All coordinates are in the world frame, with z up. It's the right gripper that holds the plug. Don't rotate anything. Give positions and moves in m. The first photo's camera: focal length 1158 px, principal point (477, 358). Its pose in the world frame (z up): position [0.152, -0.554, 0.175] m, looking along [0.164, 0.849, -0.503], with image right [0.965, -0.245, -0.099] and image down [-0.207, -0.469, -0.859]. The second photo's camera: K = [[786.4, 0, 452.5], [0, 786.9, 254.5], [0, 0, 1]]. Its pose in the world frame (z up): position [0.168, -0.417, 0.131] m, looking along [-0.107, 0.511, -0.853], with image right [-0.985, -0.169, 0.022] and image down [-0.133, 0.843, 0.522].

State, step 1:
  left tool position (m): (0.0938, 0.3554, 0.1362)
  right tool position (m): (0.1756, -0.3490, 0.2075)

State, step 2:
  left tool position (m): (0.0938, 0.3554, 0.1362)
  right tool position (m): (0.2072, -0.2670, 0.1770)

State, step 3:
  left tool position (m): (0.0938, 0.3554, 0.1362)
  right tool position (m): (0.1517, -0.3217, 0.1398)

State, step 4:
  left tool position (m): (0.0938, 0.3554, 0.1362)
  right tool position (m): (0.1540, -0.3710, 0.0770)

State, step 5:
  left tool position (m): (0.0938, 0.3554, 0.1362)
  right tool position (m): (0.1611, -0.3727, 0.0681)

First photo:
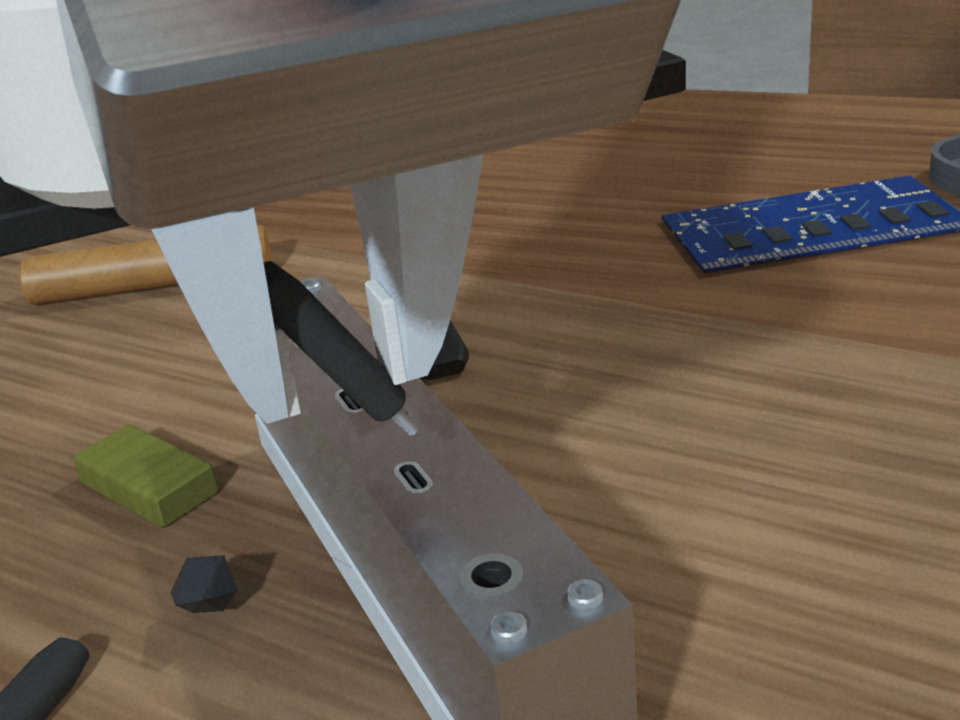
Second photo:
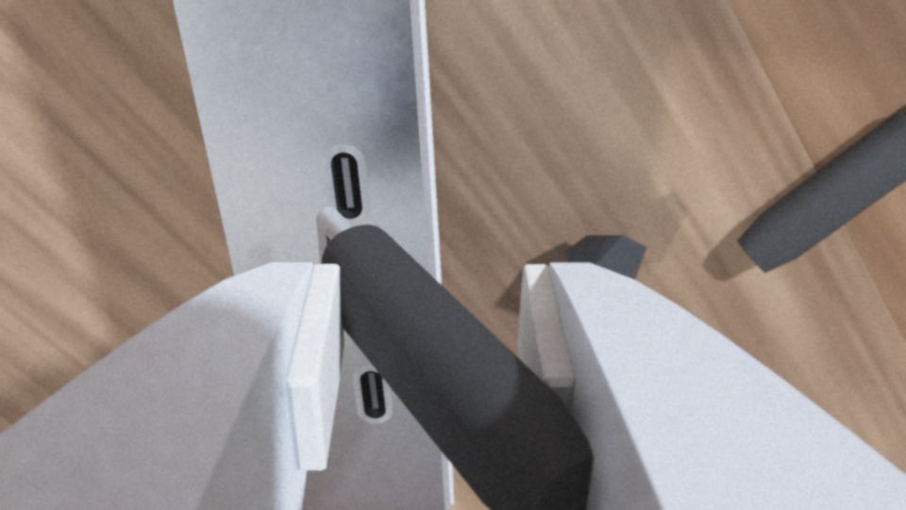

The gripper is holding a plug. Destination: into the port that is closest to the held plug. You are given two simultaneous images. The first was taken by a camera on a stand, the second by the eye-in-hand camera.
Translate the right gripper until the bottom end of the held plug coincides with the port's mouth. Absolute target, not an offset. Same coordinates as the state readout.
(0.1602, -0.3736, 0.0565)
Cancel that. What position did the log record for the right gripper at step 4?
(0.1540, -0.3710, 0.0770)
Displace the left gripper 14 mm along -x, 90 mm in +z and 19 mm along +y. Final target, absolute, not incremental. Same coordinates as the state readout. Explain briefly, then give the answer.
Now at (0.0938, 0.3554, 0.1362)
Move by (-0.0140, 0.0190, 0.0900)
x: 0.0938 - 0.0140 = 0.0798
y: 0.3554 + 0.0190 = 0.3744
z: 0.1362 + 0.0900 = 0.2262
Final answer: (0.0798, 0.3744, 0.2262)
